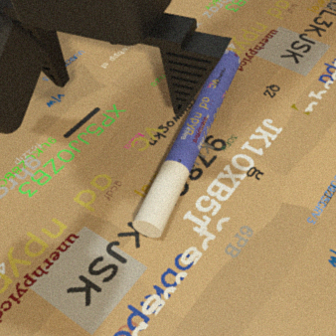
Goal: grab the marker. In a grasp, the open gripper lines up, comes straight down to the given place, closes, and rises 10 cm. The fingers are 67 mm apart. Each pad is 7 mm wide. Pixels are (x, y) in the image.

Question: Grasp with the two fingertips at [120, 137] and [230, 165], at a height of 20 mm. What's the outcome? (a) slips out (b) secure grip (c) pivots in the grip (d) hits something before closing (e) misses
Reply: e
